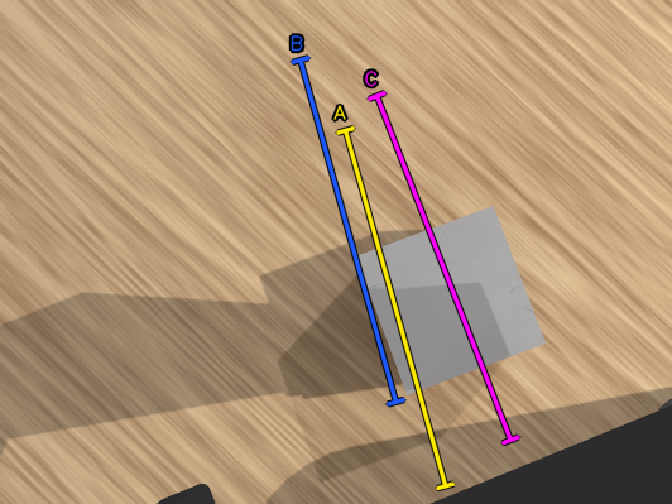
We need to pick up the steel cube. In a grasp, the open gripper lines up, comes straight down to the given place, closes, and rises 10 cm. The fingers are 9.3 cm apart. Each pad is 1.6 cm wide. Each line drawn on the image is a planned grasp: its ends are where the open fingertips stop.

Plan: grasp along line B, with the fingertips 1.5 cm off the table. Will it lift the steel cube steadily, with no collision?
No.
